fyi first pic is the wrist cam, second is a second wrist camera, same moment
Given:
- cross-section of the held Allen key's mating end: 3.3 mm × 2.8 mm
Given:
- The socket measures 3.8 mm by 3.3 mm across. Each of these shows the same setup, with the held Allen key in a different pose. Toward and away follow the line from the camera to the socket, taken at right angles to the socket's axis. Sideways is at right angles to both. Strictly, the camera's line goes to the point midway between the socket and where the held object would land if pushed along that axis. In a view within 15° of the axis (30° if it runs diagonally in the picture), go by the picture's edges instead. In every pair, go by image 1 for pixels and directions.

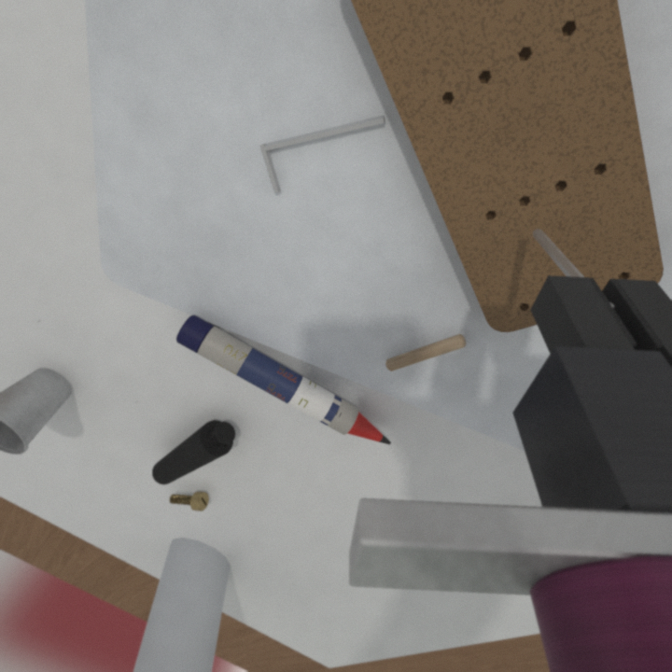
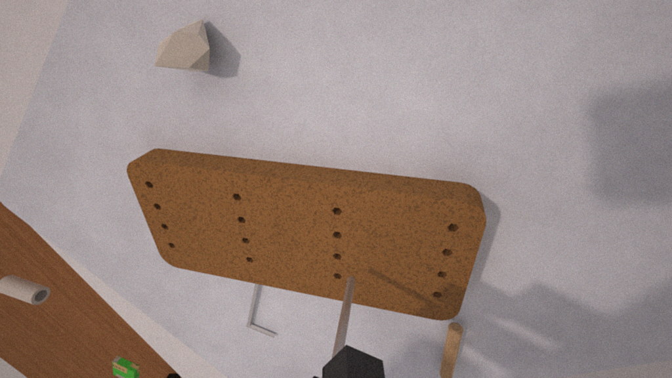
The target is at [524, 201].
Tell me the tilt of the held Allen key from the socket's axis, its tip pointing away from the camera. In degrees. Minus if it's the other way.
-5.4
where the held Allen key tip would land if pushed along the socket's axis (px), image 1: [531, 221]
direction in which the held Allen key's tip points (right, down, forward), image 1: [0.07, -0.59, 0.80]

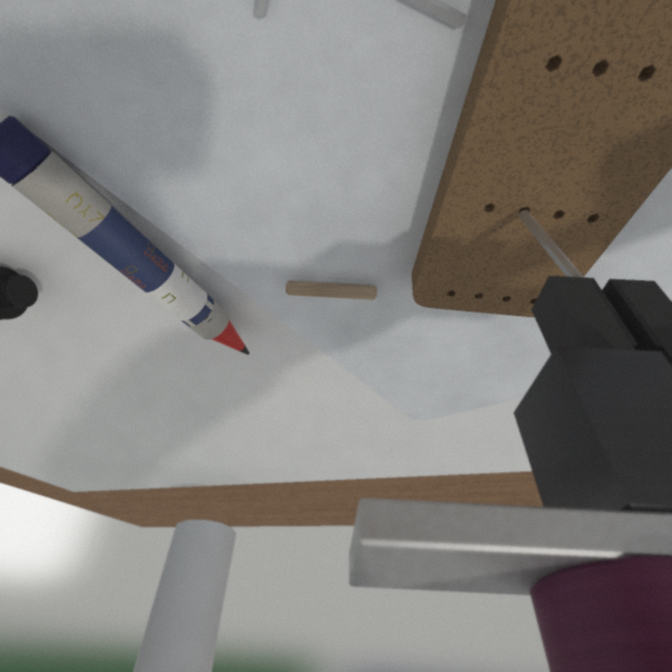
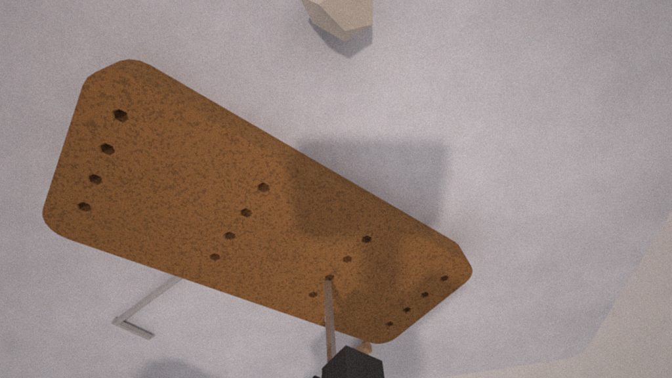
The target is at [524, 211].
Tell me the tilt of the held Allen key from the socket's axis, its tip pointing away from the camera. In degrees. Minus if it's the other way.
1.6
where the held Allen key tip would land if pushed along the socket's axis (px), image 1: [522, 210]
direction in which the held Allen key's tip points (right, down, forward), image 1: [-0.09, -0.72, 0.69]
